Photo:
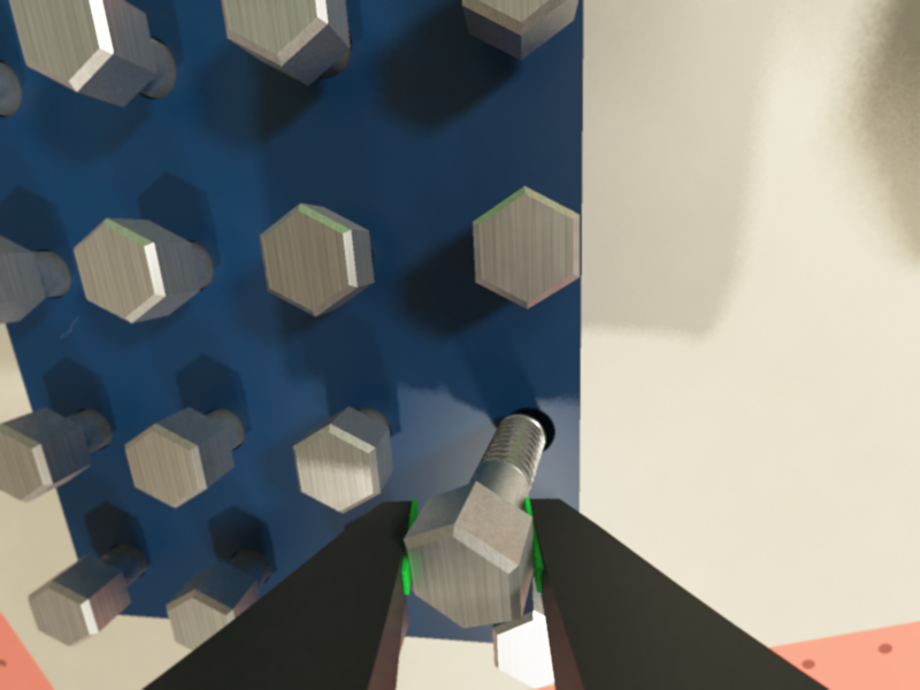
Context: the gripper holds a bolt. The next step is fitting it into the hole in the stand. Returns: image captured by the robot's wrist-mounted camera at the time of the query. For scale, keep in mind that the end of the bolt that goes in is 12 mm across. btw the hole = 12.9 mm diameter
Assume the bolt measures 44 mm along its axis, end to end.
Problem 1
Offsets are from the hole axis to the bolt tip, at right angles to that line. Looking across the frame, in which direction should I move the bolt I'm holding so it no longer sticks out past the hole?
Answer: To the right.
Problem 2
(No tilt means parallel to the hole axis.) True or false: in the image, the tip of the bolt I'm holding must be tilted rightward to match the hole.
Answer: False
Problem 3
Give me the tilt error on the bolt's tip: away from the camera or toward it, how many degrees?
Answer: Toward the camera, 7°
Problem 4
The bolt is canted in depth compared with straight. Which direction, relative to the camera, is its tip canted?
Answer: Toward the camera
